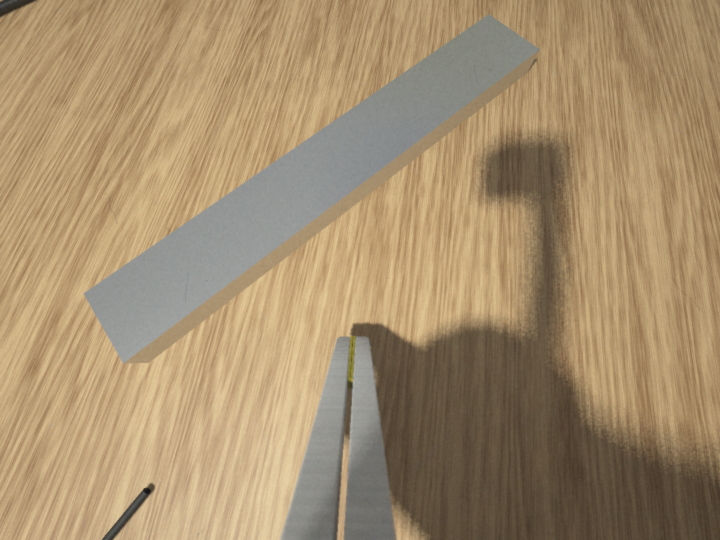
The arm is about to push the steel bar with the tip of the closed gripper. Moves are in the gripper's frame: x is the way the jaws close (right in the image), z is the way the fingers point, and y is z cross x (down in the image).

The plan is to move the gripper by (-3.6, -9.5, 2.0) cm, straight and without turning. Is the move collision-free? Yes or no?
Yes
